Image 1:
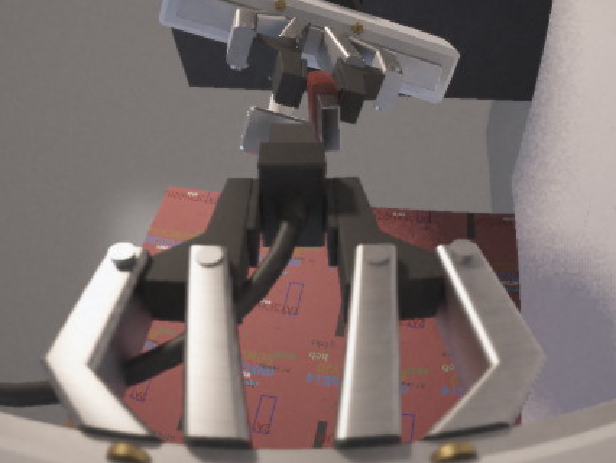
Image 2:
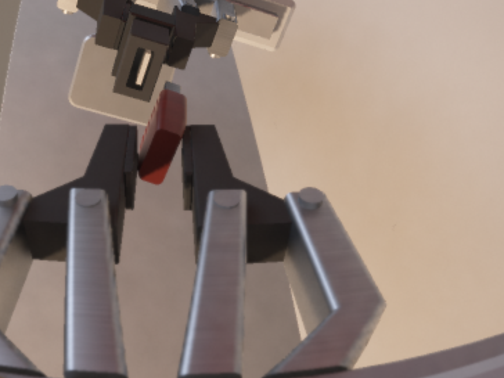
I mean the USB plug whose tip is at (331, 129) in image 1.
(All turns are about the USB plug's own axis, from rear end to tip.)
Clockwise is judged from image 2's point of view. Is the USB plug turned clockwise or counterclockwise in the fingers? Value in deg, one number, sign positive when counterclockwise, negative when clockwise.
-20
